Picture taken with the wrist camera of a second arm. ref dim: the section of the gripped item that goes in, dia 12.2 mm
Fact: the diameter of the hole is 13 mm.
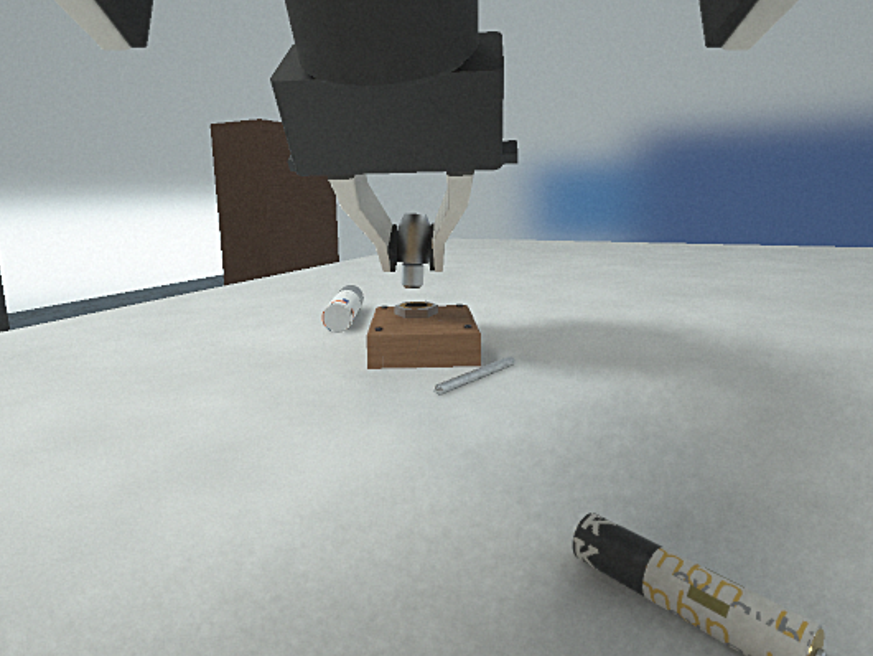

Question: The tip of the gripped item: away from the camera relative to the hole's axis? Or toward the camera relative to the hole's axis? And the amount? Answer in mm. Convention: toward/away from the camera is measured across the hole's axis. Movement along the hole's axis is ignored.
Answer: Can't tell exactly from this view: somewhere between 8.0 mm toward and 11.0 mm away. A closer look or another angle would help.
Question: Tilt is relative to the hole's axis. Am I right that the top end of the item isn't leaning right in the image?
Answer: No
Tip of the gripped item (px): (411, 287)
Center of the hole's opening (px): (416, 305)
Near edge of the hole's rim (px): (416, 307)
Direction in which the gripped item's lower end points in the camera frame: [-0.05, 0.99, 0.14]
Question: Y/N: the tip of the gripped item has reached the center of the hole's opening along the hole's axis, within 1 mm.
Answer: No
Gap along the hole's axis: 9.0 mm
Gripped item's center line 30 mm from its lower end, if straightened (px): (410, 232)
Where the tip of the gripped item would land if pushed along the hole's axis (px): (412, 304)
